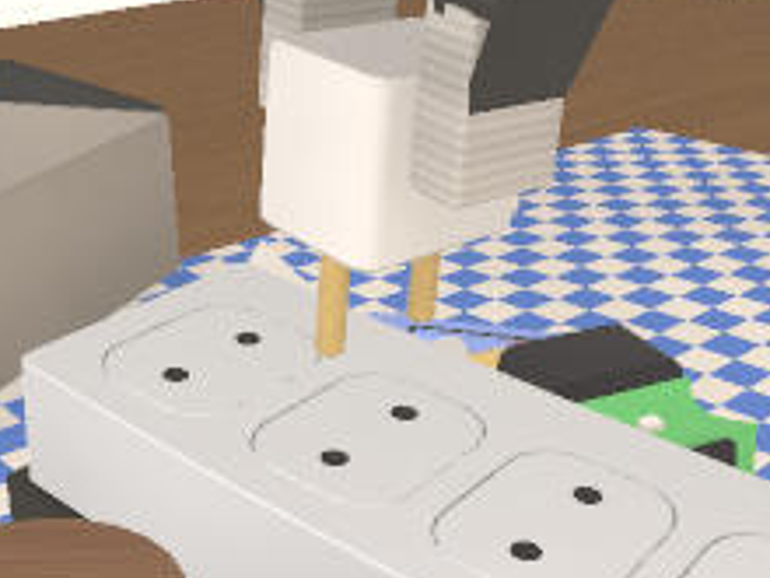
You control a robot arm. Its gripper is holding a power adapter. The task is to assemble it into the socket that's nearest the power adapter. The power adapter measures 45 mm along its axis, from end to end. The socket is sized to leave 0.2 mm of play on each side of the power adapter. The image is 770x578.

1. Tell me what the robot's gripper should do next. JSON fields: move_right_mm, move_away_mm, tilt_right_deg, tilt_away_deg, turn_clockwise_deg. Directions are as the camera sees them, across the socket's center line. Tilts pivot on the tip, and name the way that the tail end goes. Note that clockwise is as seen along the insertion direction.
{"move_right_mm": 0.4, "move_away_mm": 8.1, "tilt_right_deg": 0, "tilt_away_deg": -1, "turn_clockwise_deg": -9}
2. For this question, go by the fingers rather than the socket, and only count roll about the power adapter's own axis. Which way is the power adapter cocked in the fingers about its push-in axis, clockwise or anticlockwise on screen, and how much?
anticlockwise, 4°
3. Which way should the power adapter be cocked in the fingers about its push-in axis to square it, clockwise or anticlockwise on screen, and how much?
clockwise, 4°
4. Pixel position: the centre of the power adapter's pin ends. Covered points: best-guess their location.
(376, 334)
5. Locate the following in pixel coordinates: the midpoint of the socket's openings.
(370, 434)
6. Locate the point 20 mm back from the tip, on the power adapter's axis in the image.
(387, 212)
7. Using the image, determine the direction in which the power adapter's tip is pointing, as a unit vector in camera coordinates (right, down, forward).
[-0.13, 0.93, 0.33]
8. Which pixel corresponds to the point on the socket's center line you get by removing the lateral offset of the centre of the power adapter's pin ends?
(380, 310)
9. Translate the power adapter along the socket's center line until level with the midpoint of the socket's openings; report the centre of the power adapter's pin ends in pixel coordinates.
(366, 461)
